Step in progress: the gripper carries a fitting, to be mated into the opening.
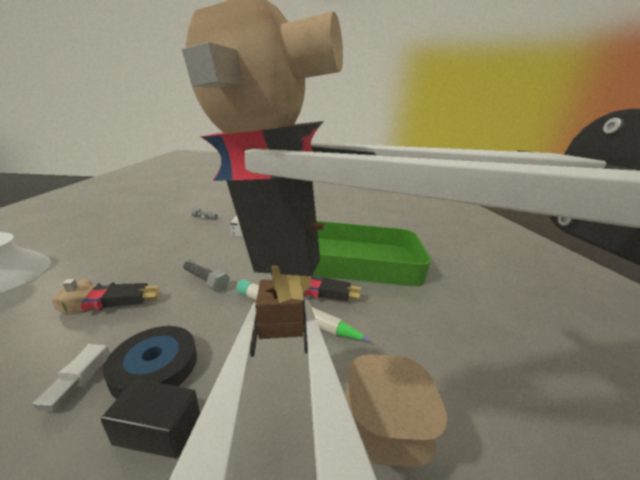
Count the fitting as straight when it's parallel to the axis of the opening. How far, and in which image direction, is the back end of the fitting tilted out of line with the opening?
8° to the left
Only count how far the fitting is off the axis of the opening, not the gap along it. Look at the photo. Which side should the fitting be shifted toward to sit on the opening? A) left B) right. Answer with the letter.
A
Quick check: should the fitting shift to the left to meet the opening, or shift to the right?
It should shift to the left.
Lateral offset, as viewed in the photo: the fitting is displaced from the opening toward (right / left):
Right
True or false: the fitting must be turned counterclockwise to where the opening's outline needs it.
True
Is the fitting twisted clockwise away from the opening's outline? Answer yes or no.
Yes
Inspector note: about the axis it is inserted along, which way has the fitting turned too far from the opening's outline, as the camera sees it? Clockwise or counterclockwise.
clockwise
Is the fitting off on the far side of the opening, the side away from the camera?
No
